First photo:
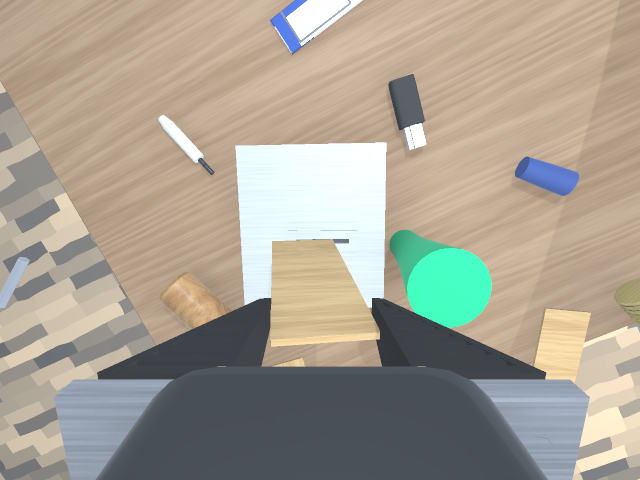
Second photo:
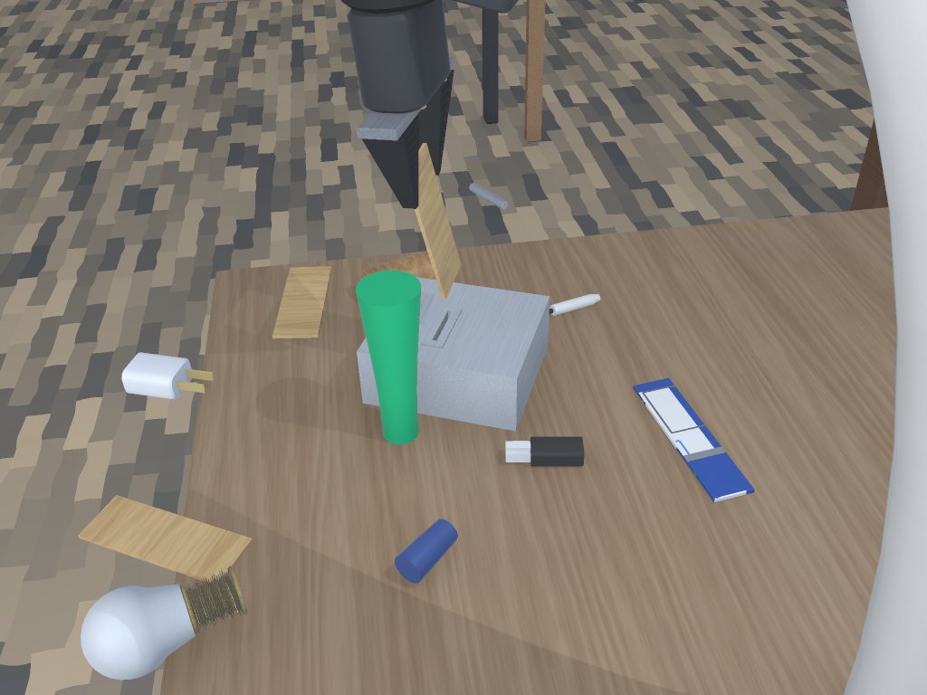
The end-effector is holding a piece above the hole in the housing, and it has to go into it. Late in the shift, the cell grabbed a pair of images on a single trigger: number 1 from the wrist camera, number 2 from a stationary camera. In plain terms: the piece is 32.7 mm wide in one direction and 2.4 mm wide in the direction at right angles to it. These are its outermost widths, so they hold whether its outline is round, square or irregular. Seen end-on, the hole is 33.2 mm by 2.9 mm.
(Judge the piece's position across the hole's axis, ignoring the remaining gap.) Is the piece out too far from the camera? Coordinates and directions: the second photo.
Yes

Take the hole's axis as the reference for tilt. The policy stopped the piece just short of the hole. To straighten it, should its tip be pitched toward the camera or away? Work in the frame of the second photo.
Its tip should be pitched toward the camera.

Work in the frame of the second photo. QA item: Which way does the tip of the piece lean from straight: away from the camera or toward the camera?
The tip leans 7° away from the camera.

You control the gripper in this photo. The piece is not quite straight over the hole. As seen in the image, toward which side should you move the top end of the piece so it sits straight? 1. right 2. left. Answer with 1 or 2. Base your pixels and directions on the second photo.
1

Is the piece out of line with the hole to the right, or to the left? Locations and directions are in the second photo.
right
